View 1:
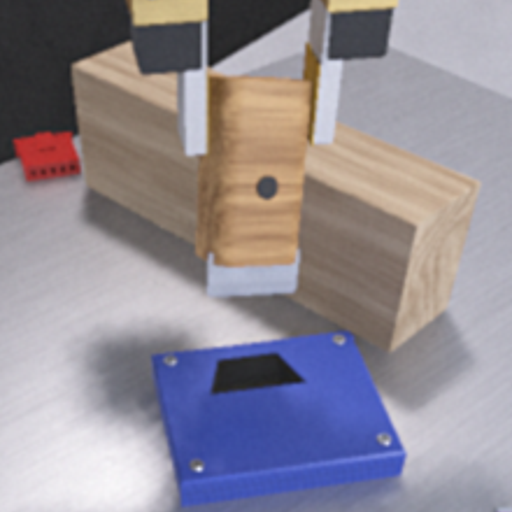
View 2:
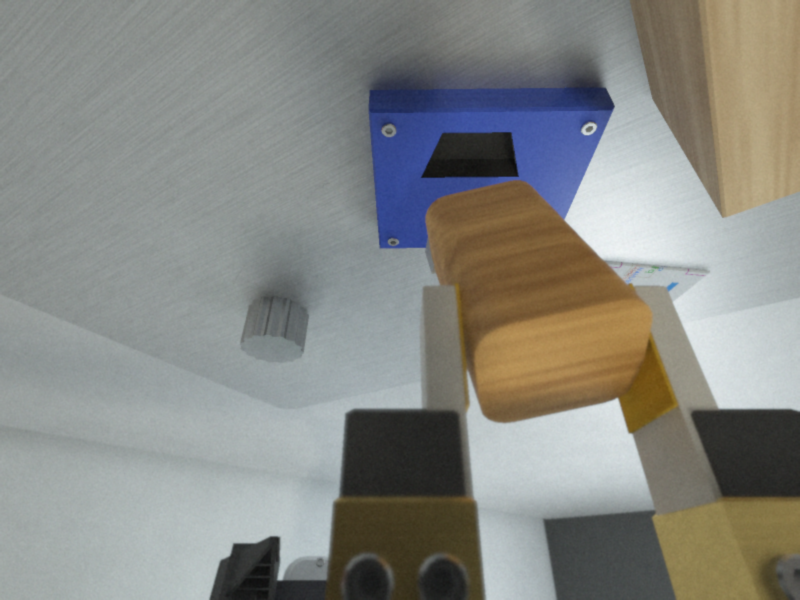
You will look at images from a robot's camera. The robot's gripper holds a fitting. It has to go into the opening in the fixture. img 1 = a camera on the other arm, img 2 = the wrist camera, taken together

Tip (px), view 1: (243, 289)
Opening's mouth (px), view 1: (252, 372)
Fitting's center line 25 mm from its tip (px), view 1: (249, 198)
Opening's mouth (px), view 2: (473, 156)
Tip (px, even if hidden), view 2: (472, 215)
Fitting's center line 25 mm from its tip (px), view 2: (502, 266)
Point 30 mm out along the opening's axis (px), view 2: (484, 229)
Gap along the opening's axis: 28.6 mm
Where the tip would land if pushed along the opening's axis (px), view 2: (463, 145)
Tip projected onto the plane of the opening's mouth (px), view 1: (240, 365)
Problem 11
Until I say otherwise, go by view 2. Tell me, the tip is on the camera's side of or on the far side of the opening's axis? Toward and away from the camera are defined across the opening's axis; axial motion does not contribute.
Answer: Camera's side
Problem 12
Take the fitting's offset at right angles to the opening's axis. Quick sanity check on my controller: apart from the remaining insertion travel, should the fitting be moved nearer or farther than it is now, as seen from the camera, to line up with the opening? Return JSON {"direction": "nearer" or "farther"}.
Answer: {"direction": "farther"}
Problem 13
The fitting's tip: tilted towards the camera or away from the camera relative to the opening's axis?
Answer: Away
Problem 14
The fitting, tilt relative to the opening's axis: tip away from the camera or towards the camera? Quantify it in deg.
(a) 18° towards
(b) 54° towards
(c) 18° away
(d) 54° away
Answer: c
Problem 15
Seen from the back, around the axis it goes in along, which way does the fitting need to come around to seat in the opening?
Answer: Clockwise
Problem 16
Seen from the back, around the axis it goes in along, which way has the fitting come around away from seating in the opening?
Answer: Counterclockwise
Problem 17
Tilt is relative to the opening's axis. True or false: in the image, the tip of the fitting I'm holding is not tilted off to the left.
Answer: False
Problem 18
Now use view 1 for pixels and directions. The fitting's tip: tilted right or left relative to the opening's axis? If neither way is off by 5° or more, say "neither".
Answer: neither
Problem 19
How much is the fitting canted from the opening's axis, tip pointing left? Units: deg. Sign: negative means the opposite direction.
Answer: 1
